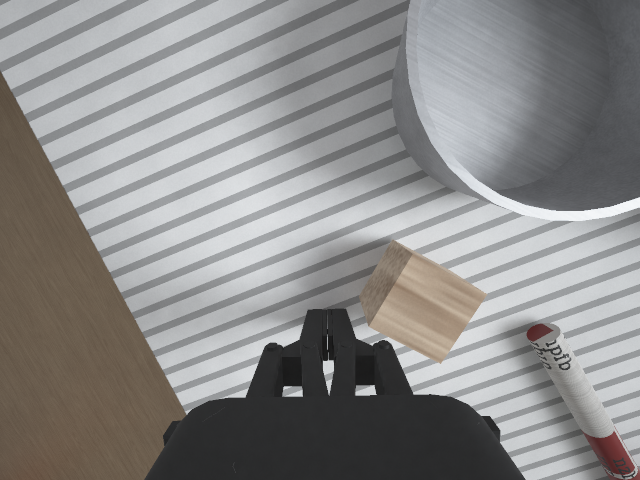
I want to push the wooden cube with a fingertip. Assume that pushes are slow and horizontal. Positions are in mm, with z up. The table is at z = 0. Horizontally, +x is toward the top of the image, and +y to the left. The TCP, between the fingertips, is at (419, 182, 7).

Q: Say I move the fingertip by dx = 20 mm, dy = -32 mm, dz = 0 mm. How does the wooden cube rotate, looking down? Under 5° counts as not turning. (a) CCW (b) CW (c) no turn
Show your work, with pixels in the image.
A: The push goes from (327, 320) to (386, 285).
In the image, it goes mostly right.
The center of mass is at (414, 295). Projected to the push's height, it's at (407, 287).
The push's line passes above the center of mass.
Pushing right, above the center of mass, turns it clockwise.
Answer: b

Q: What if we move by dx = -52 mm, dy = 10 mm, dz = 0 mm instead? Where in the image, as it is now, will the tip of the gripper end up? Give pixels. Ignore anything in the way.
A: (309, 403)
